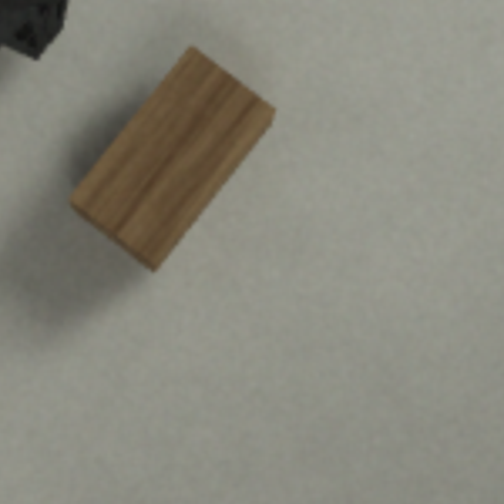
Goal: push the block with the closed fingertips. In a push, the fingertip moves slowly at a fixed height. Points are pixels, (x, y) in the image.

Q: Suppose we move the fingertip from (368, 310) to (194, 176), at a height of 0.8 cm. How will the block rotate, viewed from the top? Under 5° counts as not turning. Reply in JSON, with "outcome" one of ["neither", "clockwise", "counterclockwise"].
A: {"outcome": "neither"}
